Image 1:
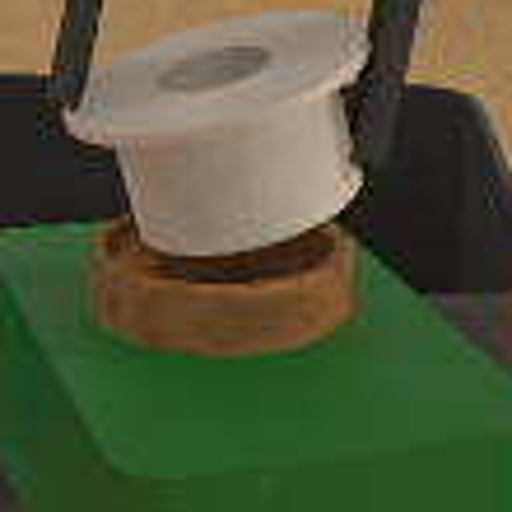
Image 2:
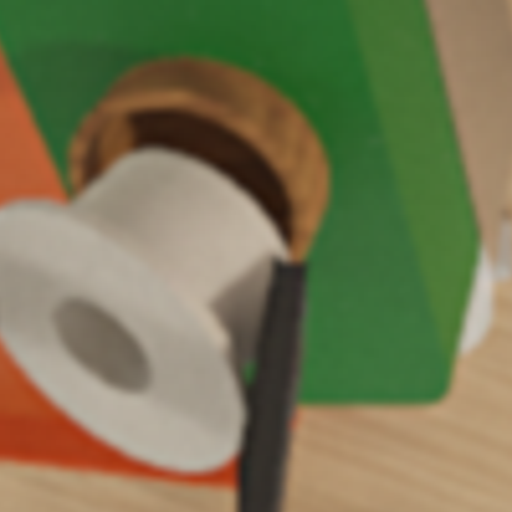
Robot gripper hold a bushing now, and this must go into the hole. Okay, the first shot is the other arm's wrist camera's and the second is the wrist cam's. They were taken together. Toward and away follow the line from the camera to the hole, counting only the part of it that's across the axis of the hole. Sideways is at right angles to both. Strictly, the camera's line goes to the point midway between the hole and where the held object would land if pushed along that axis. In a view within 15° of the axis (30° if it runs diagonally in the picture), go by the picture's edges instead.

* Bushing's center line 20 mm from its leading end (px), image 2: [112, 335]
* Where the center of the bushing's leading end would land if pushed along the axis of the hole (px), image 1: [249, 247]
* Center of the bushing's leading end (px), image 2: [197, 246]
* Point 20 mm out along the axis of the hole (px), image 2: [134, 287]

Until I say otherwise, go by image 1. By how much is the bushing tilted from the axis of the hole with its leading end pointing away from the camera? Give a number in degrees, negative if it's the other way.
4

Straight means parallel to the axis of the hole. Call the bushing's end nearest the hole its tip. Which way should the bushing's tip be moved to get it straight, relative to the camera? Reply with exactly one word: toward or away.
toward
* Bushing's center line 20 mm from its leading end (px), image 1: [217, 83]

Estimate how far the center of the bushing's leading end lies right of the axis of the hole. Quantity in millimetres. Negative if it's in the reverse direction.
5

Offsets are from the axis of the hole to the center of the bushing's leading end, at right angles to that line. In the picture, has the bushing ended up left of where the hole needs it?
No

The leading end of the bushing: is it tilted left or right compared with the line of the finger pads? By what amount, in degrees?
Right, 26 degrees
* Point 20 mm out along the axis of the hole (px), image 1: [220, 119]

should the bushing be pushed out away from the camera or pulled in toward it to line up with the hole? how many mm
pushed out away from the camera, 2 mm

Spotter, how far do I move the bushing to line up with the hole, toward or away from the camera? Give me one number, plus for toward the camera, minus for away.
-2 mm

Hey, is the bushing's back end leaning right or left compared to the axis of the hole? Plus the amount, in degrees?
Left, 15 degrees
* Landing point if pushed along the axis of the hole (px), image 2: [214, 216]
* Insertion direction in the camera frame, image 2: [0.24, -0.53, 0.81]
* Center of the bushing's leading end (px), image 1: [249, 202]
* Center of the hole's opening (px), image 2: [186, 202]
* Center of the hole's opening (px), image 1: [219, 243]

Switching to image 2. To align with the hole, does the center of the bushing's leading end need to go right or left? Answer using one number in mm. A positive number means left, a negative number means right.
5
